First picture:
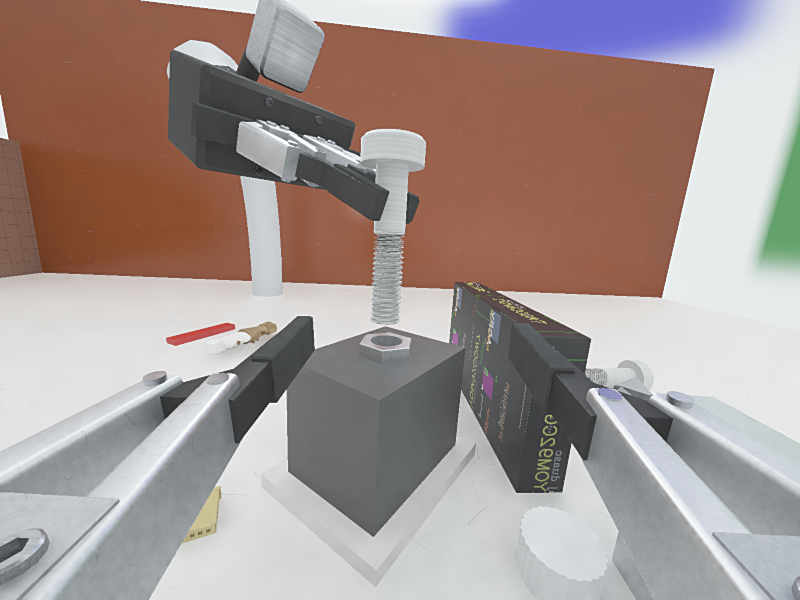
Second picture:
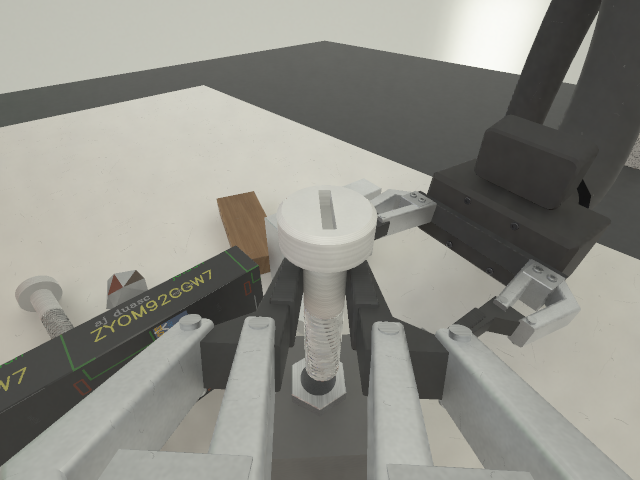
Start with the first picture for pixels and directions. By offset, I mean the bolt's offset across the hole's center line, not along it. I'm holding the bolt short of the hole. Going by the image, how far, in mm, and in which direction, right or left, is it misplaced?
1.2 mm, left
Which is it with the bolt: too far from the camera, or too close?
Too close to the camera, 1.2 mm.
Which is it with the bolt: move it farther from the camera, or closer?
Move it farther from the camera, 1.2 mm.
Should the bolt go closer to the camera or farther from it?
Farther
